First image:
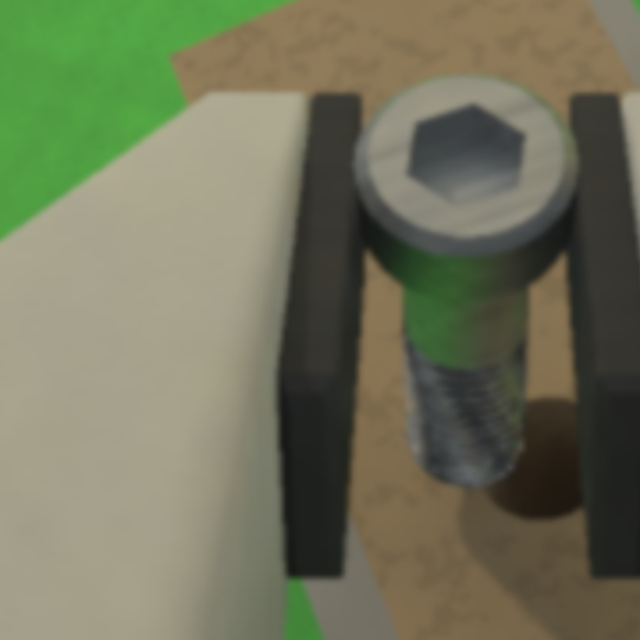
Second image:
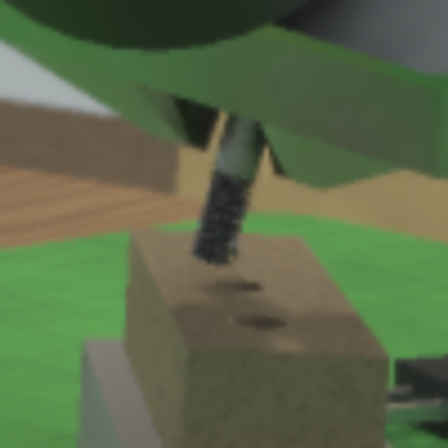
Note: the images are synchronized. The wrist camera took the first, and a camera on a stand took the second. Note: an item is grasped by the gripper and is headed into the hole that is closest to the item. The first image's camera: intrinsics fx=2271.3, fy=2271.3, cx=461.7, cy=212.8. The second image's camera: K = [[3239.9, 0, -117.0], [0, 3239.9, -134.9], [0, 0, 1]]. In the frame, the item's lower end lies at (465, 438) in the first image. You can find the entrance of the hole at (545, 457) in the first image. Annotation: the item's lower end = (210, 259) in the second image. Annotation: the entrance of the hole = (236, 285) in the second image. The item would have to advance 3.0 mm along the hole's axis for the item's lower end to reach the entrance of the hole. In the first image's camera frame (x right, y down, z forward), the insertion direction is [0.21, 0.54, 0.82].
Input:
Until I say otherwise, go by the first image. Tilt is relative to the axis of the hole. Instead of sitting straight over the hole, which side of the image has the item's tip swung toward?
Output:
Left

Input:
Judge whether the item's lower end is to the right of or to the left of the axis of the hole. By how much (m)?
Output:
Left, 0.0033 m
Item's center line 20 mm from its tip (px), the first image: (466, 216)
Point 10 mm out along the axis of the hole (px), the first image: (507, 362)
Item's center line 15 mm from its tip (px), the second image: (241, 148)
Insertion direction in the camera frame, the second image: [-0.05, 1.00, 0.08]
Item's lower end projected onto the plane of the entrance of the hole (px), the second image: (209, 282)
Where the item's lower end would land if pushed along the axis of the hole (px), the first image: (477, 465)

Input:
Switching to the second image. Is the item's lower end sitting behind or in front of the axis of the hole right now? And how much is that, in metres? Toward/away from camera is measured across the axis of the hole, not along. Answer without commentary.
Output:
Behind, 0.0008 m

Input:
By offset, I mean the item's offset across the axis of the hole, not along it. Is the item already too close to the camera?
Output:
No
